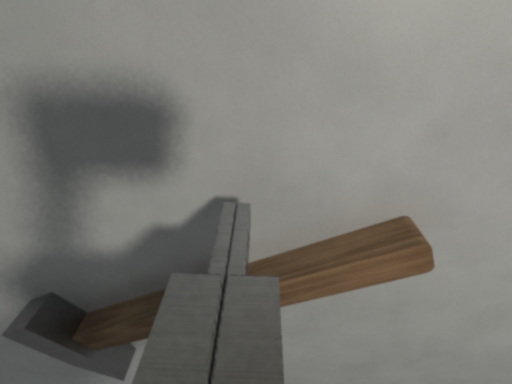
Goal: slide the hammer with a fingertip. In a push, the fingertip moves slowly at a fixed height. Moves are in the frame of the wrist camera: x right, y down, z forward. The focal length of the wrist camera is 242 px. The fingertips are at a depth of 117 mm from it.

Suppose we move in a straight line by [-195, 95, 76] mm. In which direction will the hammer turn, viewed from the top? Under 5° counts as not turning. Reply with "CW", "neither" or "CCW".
CCW
